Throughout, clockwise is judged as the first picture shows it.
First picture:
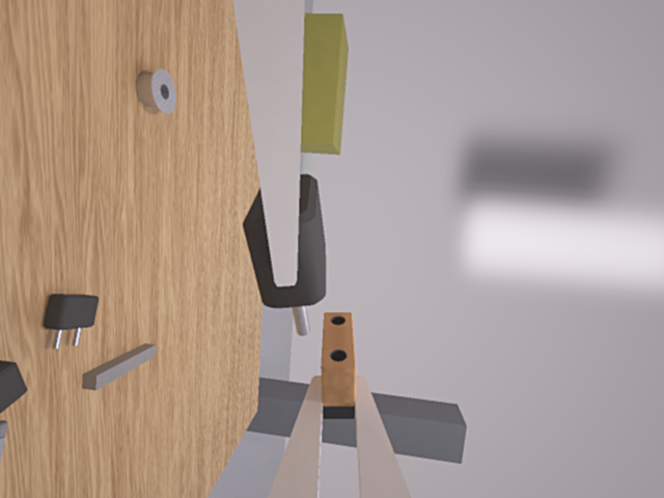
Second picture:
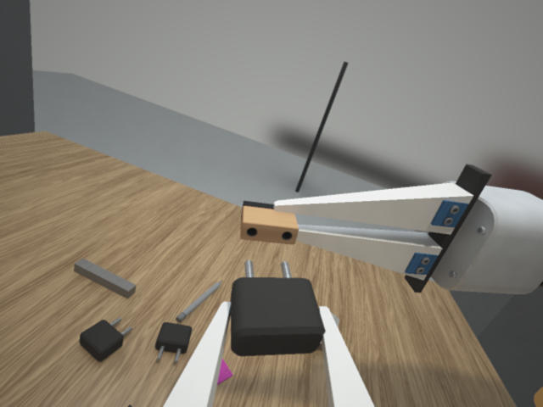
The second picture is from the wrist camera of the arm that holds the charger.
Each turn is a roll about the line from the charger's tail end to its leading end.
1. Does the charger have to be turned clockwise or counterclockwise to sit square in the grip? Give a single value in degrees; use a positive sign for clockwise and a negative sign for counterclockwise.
-9

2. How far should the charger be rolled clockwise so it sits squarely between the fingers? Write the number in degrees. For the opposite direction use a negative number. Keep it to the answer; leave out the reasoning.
-9
